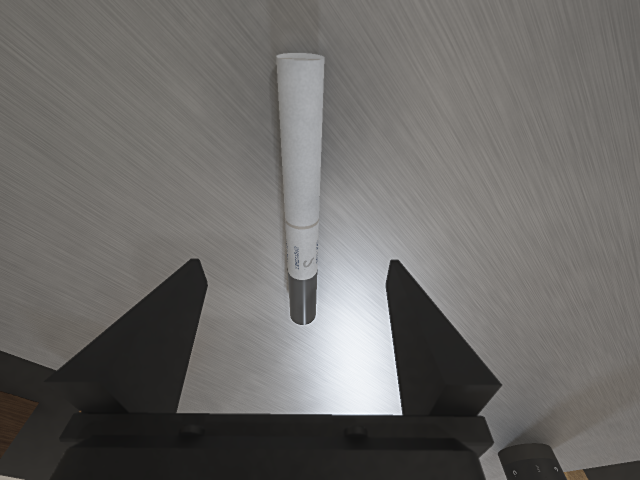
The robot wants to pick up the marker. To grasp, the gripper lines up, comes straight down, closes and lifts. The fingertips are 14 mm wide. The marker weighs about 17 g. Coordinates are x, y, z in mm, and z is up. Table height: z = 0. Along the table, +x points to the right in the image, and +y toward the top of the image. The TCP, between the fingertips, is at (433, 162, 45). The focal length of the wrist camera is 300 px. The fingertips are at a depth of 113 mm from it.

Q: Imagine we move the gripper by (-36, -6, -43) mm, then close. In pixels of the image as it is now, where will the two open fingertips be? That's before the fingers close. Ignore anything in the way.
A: (160, 217) and (299, 217)

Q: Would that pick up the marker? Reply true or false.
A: false
